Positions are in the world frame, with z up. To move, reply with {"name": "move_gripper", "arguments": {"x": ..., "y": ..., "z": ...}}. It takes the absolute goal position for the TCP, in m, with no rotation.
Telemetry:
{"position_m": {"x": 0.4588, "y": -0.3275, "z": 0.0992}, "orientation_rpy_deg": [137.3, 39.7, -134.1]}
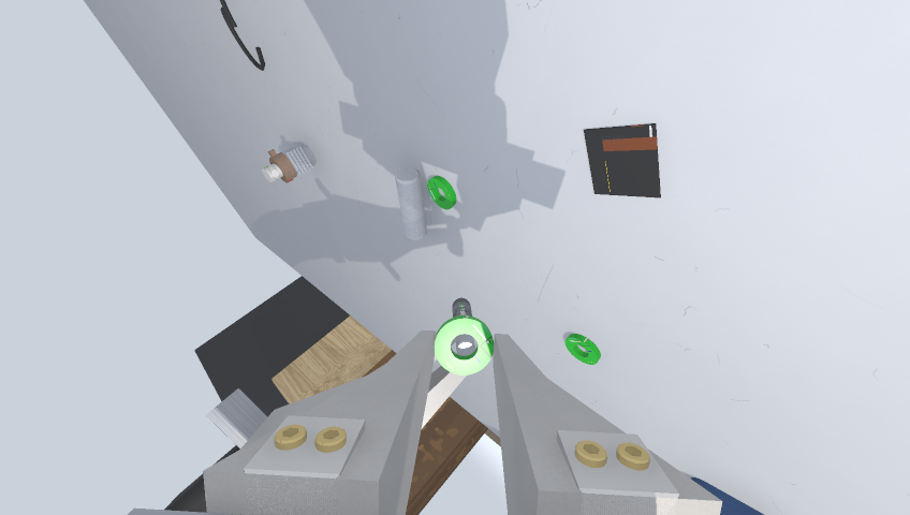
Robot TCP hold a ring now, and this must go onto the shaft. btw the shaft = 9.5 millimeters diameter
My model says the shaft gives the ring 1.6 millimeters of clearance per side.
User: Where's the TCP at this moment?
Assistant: {"x": 0.4588, "y": -0.3275, "z": 0.0992}
